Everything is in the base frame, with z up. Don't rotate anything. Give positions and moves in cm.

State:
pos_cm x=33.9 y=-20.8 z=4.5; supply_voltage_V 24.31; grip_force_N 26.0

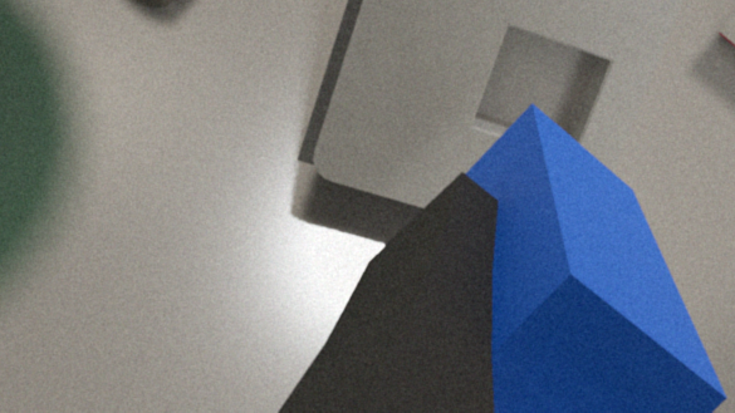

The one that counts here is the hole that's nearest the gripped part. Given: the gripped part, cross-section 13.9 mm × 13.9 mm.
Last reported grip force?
26.0 N
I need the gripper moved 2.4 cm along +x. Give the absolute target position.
x=36.3 y=-20.8 z=4.5
